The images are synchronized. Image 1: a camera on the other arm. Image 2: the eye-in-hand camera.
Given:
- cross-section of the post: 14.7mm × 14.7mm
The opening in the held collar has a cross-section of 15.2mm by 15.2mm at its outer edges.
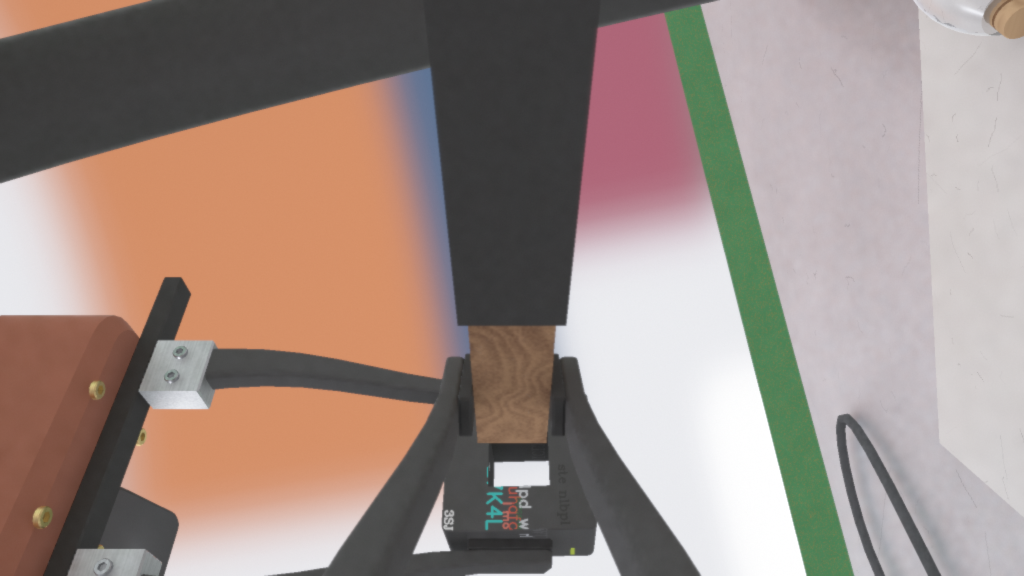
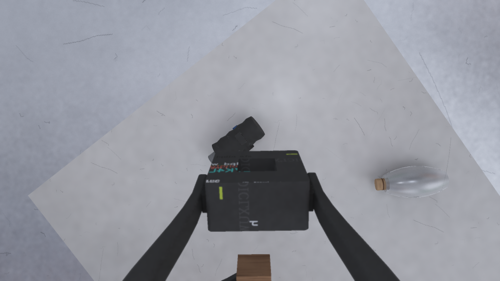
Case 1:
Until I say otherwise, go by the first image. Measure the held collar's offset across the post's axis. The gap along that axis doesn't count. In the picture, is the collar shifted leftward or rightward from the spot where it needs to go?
It's shifted rightward.
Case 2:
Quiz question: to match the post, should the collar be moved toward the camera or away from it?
Toward it
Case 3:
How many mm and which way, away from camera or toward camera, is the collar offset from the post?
2 mm away from the camera.
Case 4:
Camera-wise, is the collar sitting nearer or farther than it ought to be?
farther
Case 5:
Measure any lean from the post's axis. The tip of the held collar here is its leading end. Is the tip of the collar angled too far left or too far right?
Too far left
